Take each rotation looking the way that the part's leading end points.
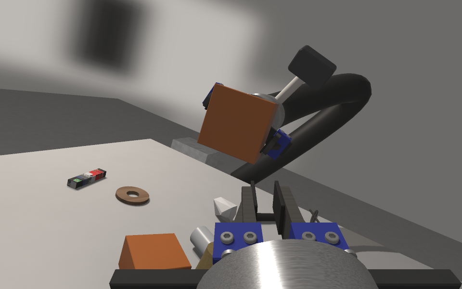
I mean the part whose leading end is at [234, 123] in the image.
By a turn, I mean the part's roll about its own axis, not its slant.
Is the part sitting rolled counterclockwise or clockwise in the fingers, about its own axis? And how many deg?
18 degrees clockwise

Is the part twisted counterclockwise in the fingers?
No
